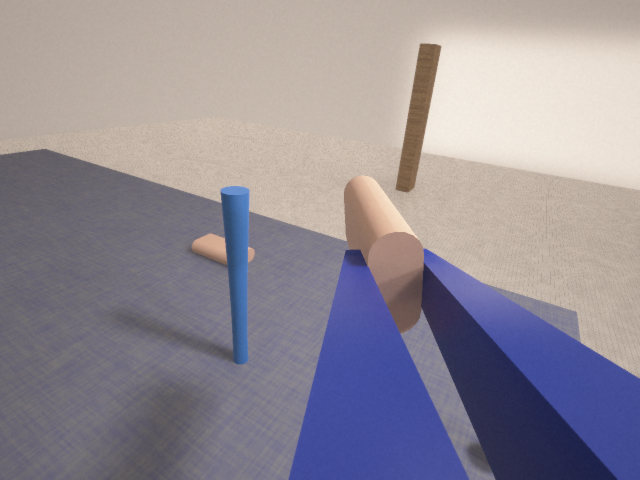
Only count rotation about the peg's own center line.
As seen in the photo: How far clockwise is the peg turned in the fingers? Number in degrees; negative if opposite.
-4.3
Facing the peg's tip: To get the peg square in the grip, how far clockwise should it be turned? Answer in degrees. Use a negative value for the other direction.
-4.3
